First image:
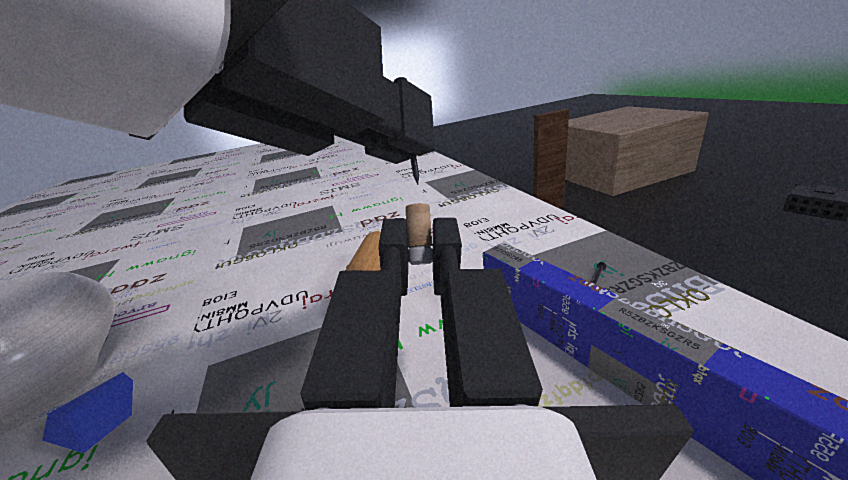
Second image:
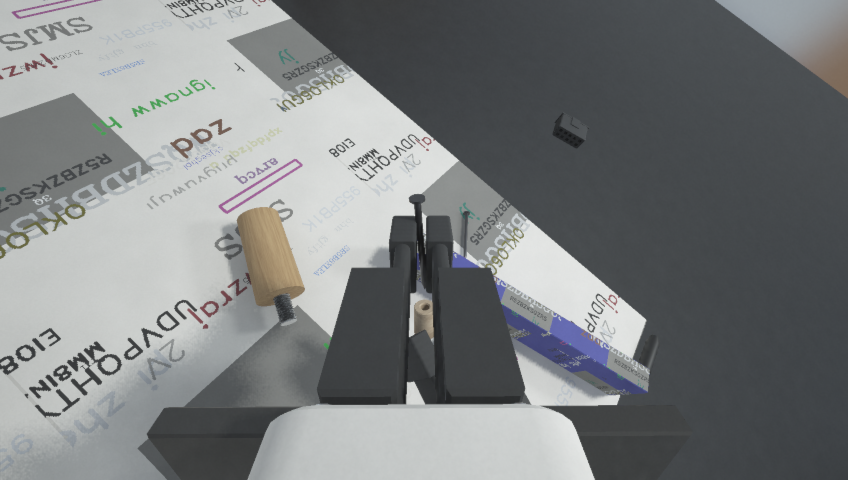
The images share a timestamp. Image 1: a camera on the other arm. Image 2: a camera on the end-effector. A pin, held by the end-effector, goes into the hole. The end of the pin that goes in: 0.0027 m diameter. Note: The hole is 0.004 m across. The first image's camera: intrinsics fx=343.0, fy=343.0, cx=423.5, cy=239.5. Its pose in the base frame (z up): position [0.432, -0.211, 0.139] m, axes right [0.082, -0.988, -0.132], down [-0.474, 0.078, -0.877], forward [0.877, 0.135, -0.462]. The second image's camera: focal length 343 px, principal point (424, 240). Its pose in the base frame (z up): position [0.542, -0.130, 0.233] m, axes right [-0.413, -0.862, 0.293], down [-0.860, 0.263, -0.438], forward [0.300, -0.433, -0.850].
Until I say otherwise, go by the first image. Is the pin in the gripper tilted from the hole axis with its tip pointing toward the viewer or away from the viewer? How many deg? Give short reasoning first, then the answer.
Tip at (417, 184)
10 mm back along its center line: (413, 161)
If it were straight, that would be at (416, 161)
The difference has a component of 0.1 px toward the viewer
At about 0.82 px/mm, that's 0.1 / 0.82 = 0.1 mm
Its rear end leans asin(0.1 / 10) = 1° that way, so its tip points away from the viewer
=> 1° away
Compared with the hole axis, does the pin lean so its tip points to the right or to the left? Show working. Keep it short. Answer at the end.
Tip at (417, 184)
10 mm back along its center line: (413, 161)
If it were straight, that would be at (416, 161)
The difference has a component of 2.4 px to the left
At about 2.38 px/mm, that's 2.4 / 2.38 = 1.0 mm
Its rear end leans asin(1.0 / 10) = 6° that way, so its tip points to the right
=> Right
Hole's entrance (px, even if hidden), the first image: (417, 205)
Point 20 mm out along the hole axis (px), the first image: (414, 158)
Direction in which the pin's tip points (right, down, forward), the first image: [0.16, 0.98, -0.10]
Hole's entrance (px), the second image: (424, 306)
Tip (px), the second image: (424, 289)
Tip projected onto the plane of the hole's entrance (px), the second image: (424, 304)
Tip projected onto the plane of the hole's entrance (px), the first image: (419, 206)
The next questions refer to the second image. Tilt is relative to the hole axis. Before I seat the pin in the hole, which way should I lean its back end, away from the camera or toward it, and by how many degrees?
Away from the camera, by 4 degrees.
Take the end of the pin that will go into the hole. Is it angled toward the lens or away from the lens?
Away from the lens
